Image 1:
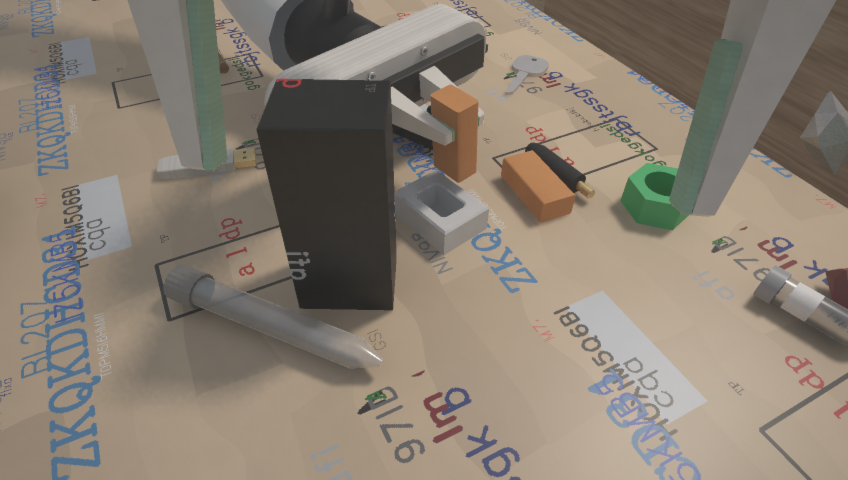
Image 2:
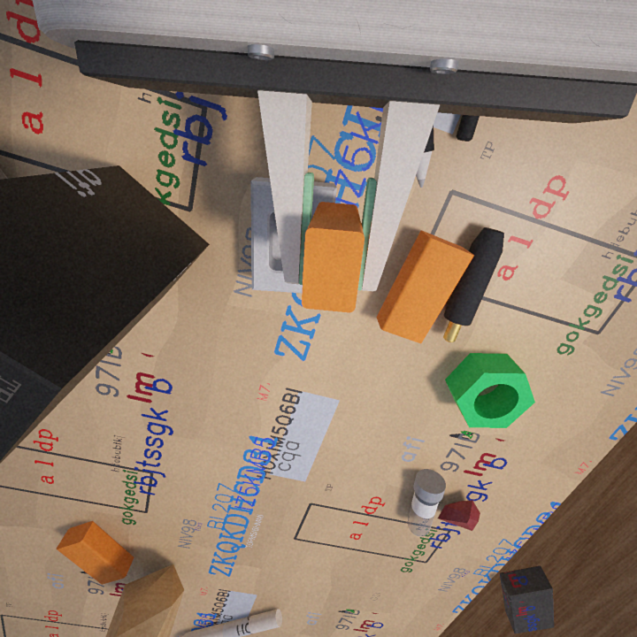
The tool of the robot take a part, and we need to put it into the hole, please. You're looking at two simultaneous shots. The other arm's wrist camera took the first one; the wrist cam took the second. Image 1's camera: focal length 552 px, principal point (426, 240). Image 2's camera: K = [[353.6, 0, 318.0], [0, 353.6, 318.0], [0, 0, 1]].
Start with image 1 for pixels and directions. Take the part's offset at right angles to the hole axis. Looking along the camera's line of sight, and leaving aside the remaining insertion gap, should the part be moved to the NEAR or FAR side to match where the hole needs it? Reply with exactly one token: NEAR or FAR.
NEAR

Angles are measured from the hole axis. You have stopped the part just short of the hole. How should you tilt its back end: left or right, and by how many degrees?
Right, 3.3°

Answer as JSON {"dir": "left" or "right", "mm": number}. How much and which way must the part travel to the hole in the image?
{"dir": "left", "mm": 6.6}

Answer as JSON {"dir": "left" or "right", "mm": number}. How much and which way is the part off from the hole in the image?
{"dir": "right", "mm": 6.6}

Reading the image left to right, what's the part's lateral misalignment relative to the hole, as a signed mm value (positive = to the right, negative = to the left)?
+6.6 mm

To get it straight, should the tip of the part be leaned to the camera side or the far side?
Lean it 2.8° to the camera side.

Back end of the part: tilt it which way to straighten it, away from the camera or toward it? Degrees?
Away from the camera, 2.8°

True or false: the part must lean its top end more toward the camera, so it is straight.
False
